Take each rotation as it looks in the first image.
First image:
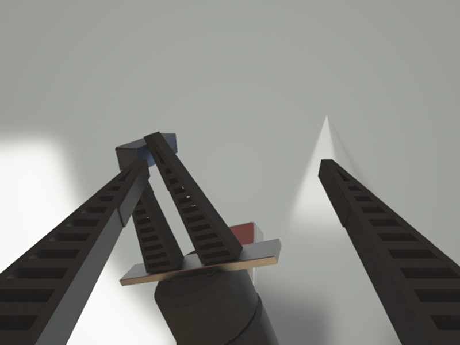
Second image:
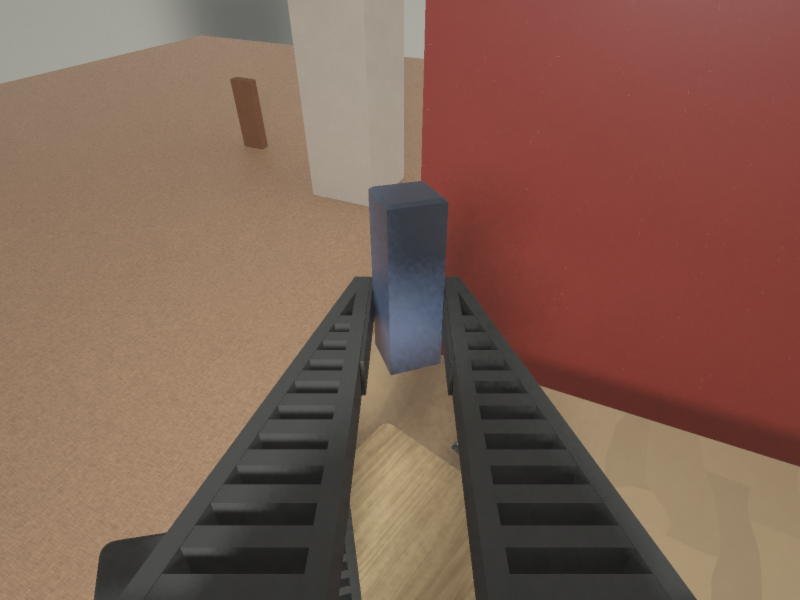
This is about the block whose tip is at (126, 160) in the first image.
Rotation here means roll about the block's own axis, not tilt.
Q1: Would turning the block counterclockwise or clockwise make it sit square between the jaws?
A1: Counterclockwise
